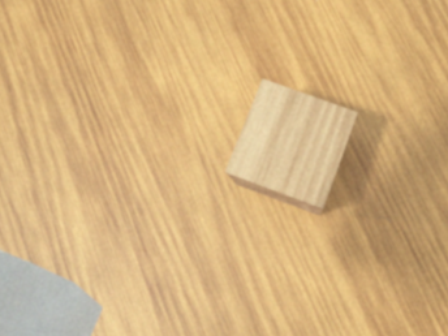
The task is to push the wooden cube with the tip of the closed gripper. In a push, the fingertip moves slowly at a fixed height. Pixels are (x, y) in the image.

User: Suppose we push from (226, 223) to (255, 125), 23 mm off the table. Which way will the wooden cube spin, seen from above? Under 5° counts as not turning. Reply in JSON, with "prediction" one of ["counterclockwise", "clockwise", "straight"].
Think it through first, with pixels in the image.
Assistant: In the image, it goes mostly up.
The center of mass is at (292, 151).
The push's line passes left of the center of mass.
Pushing up, left of the center of mass, turns it clockwise.
Answer: {"prediction": "clockwise"}
